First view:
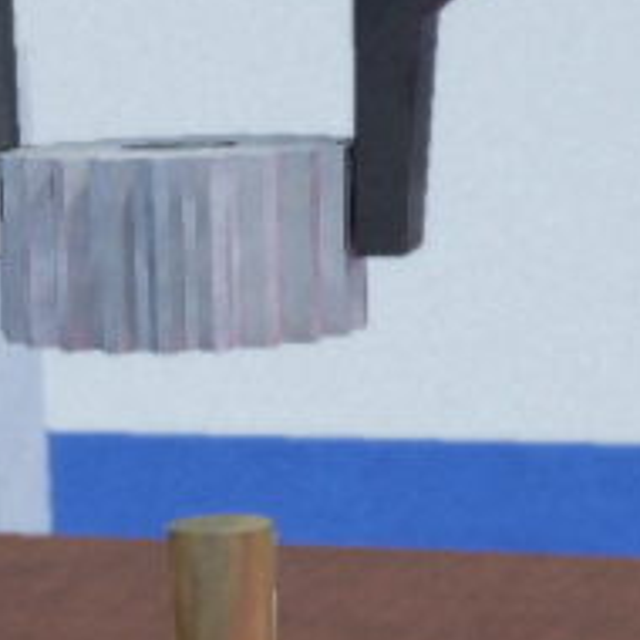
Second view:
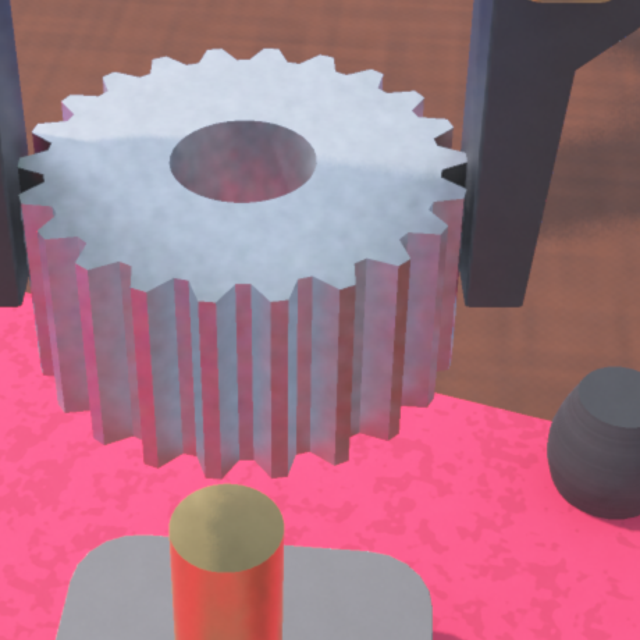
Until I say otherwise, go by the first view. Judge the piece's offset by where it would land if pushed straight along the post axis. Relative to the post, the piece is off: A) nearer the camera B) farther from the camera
A
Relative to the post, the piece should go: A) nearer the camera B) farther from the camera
B
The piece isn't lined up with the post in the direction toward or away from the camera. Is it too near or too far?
Too near
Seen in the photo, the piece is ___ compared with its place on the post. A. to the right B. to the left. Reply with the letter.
B
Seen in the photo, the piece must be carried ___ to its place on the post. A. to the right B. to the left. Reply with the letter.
A
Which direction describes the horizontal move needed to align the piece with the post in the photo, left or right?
Right
